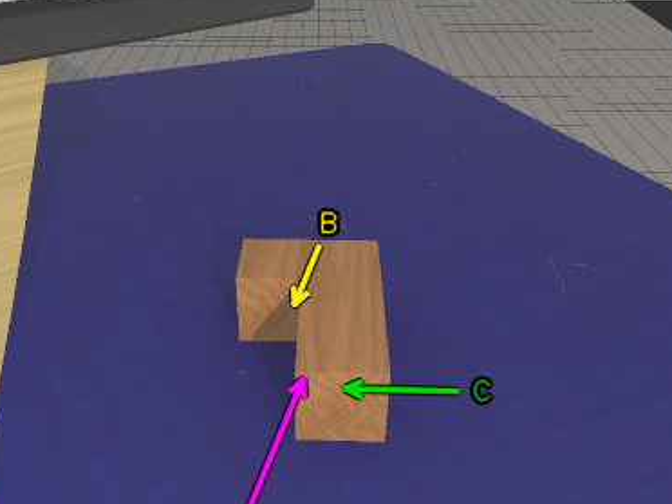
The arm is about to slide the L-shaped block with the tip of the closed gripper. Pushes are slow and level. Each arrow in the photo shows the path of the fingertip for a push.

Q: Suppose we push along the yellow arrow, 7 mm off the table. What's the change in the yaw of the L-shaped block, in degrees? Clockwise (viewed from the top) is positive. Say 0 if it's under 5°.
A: -25

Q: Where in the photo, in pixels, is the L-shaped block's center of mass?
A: [323, 321]

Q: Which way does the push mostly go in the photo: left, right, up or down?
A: down

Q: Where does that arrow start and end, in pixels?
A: From [318, 246] to [294, 304]
